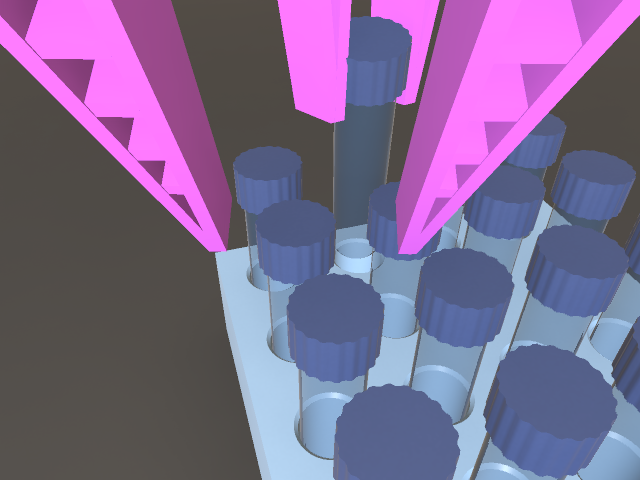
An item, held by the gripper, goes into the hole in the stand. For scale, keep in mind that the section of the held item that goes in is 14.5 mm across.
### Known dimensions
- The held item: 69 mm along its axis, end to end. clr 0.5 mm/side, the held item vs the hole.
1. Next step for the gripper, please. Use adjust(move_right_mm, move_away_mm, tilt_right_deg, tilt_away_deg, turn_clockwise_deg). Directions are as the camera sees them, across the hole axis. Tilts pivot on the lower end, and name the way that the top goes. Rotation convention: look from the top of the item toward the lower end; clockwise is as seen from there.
adjust(0.9, 0.6, 0, 13, 0)
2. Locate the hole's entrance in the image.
(357, 254)
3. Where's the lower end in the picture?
(355, 241)
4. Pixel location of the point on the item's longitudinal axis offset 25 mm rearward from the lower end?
(359, 185)
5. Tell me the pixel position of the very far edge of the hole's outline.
(358, 240)
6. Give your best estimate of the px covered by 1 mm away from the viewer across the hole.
2.0
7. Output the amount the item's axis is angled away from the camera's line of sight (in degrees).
39
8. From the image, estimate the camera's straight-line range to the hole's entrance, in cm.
16.8 cm
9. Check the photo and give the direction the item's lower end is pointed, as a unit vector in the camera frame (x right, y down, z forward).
[0.01, 0.63, 0.78]
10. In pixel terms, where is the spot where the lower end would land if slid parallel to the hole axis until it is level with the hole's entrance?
(354, 255)
